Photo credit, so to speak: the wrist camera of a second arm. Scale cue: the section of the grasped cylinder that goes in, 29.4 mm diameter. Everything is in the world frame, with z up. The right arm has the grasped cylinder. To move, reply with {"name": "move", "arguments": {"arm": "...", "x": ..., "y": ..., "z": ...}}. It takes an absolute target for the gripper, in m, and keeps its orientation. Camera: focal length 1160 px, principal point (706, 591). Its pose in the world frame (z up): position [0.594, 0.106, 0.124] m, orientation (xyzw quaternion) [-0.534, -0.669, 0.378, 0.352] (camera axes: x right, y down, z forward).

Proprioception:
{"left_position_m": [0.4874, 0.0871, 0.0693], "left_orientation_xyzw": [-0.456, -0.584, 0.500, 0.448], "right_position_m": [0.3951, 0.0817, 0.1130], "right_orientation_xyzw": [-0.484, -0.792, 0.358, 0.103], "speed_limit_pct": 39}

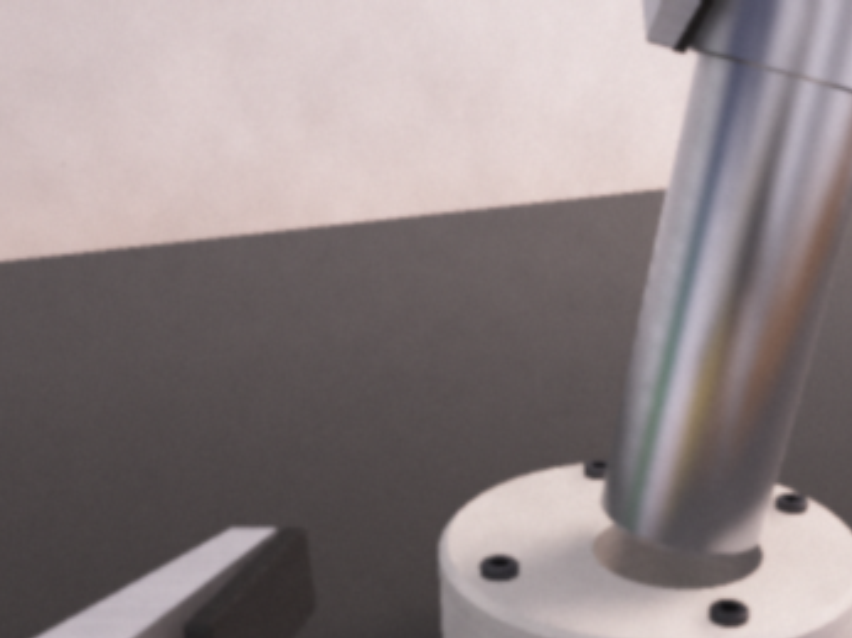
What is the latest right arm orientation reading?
[-0.484, -0.792, 0.358, 0.103]
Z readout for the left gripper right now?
0.0693 m
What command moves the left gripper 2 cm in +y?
{"name": "move", "arguments": {"arm": "left", "x": 0.4874, "y": 0.1071, "z": 0.0693}}
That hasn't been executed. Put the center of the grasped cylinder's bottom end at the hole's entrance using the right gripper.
{"name": "move", "arguments": {"arm": "right", "x": 0.3934, "y": 0.0817, "z": 0.1078}}
